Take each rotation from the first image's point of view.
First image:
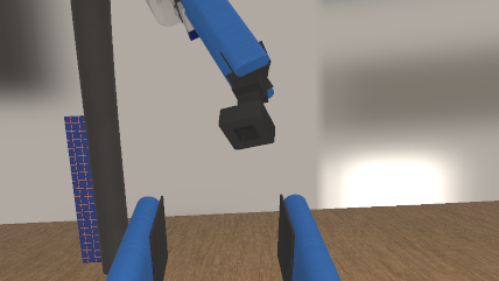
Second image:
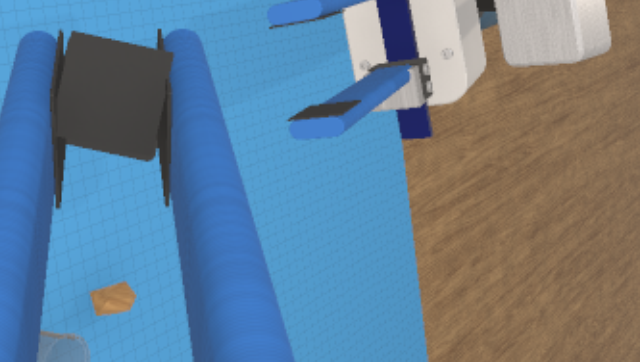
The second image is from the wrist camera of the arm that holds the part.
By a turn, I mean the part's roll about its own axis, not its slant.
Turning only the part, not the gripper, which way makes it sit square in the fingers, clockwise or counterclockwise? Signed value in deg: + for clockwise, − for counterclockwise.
+13
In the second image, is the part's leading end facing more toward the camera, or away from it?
Away
